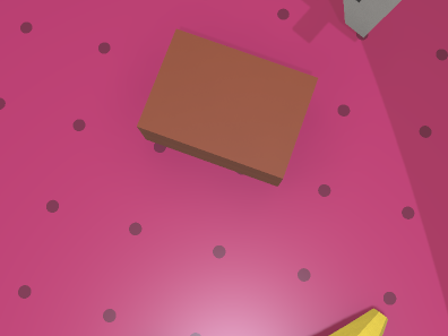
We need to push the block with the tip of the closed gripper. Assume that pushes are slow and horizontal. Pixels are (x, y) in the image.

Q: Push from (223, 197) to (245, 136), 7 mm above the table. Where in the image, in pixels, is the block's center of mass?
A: (228, 110)

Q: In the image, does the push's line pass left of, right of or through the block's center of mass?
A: Right of it

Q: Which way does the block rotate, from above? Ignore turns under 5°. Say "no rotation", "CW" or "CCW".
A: CCW
